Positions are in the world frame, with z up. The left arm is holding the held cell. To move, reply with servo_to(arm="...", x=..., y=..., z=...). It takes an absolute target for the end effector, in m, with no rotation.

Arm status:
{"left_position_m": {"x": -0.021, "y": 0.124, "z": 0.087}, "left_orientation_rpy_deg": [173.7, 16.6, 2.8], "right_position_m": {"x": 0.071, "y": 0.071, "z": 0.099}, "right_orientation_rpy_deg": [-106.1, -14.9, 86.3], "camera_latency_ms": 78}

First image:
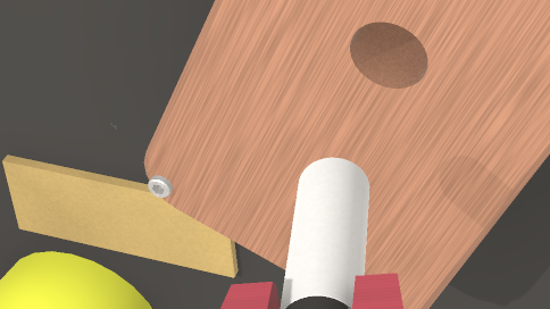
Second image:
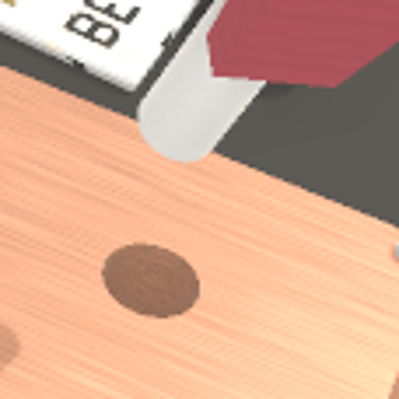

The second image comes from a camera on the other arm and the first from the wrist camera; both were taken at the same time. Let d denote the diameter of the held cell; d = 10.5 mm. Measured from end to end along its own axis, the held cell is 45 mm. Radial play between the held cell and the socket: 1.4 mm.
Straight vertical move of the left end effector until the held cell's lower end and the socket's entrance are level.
servo_to(arm="left", x=-0.021, y=0.124, z=0.058)
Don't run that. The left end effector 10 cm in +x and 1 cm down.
servo_to(arm="left", x=0.079, y=0.124, z=0.077)
